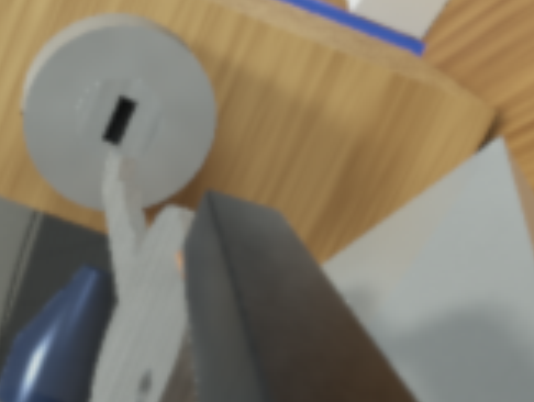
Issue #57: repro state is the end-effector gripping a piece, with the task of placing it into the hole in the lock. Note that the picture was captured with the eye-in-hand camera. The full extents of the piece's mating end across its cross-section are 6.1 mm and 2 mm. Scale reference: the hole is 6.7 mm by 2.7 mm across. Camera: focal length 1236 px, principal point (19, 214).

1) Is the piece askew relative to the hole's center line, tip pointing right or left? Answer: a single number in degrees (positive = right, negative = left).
3
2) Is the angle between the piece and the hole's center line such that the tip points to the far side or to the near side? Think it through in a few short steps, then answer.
If it were straight, the piece would be seen about 18° from end-on
It's seen about 23° from end-on
Its rear end leans 23 - 18 = 5° to the far side, so its tip points to the near side
Answer: near side
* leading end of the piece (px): (116, 158)
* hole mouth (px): (119, 120)
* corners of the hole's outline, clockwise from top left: (119, 94), (138, 101), (119, 146), (101, 139)
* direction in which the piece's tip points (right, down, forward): [0.00, -0.42, 0.91]
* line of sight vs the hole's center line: 17°
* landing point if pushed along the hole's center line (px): (105, 122)
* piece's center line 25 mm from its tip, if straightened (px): (138, 230)
